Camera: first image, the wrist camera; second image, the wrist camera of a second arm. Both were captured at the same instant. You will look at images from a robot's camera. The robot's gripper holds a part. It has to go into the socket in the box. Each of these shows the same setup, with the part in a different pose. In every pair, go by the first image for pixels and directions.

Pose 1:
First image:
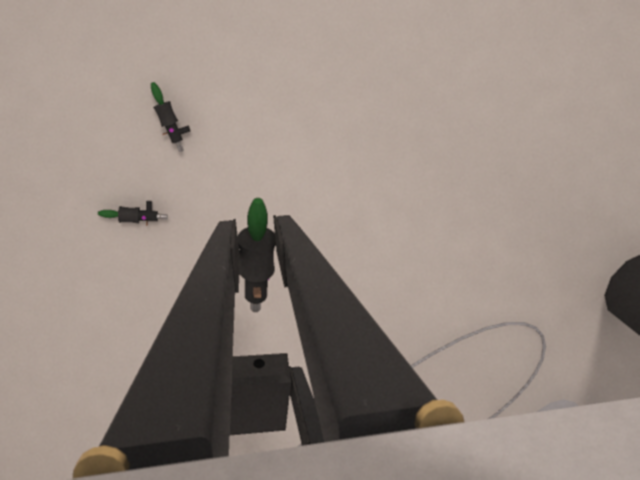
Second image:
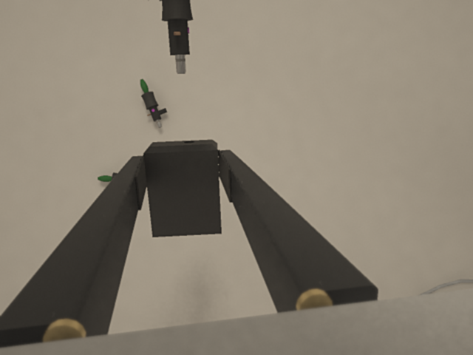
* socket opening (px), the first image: (259, 363)
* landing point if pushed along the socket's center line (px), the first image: (254, 355)
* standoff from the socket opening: 29.4 mm

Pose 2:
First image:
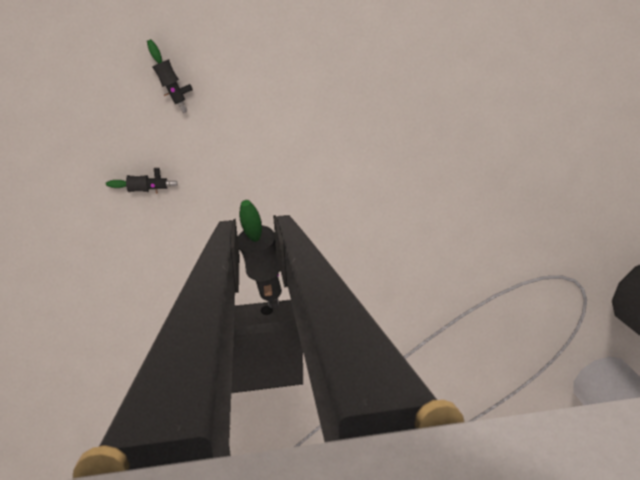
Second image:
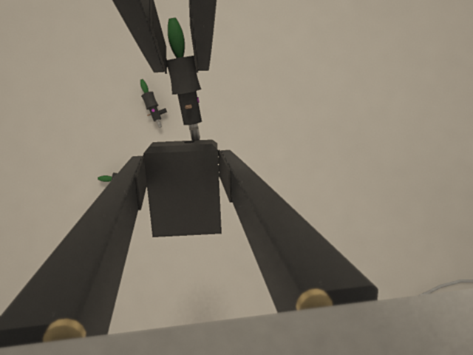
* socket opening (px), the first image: (266, 310)
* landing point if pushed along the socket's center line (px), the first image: (274, 305)
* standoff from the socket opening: 0.4 mm

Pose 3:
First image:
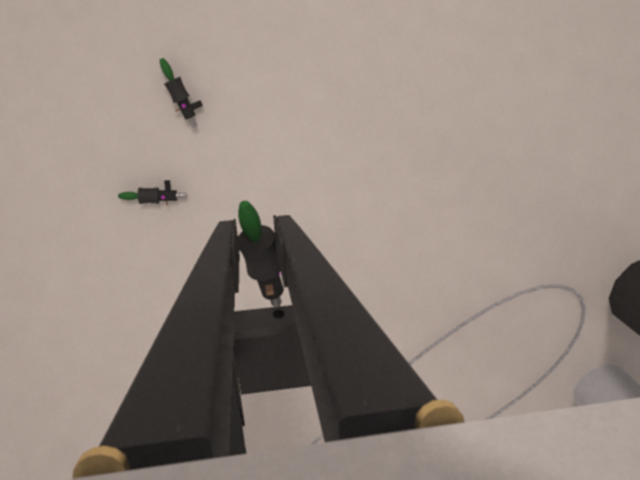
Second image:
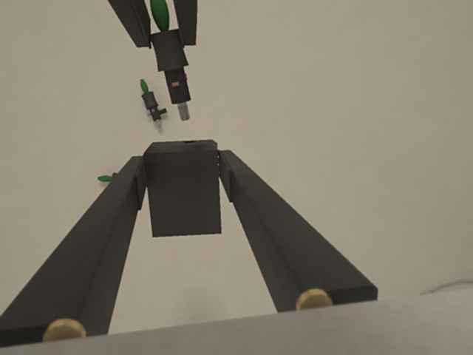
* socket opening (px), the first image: (278, 314)
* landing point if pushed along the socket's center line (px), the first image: (278, 321)
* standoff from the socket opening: 10.5 mm
